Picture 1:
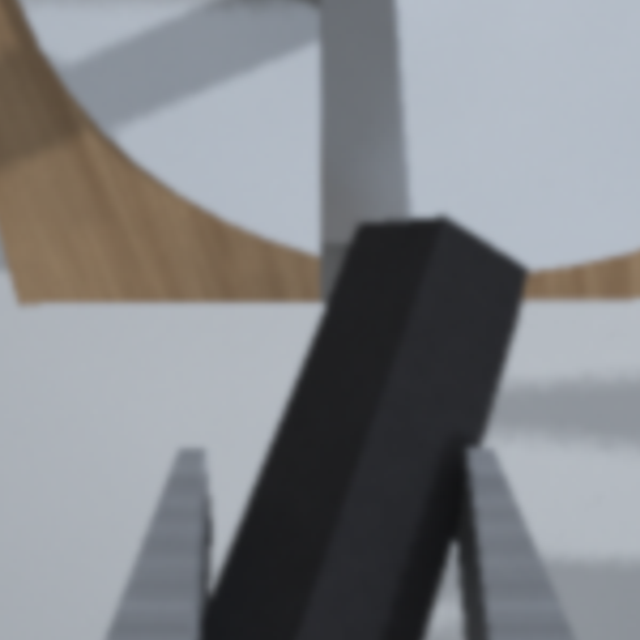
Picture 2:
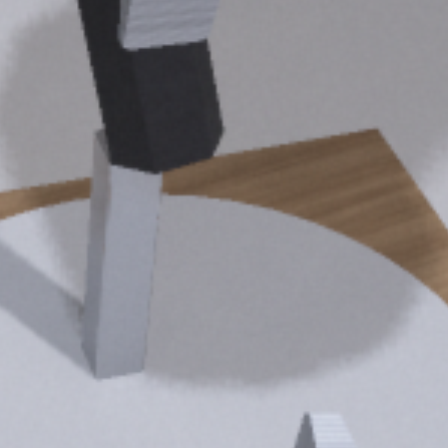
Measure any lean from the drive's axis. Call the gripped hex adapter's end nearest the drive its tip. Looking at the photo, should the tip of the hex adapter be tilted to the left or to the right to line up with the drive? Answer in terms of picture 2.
To the left.
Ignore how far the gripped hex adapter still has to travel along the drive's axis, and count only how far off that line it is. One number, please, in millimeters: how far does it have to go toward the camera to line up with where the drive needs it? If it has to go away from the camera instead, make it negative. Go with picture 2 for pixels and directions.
-5 mm
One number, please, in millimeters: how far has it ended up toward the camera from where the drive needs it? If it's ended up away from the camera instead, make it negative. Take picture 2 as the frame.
+5 mm
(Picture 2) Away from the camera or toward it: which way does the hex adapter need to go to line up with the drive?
away
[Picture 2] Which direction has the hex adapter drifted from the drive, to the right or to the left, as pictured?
It has drifted to the right.
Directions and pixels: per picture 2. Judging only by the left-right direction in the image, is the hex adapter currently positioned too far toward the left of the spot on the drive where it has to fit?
No
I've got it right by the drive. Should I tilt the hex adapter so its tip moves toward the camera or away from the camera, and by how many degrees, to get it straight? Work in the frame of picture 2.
Tip away from the camera, 15°
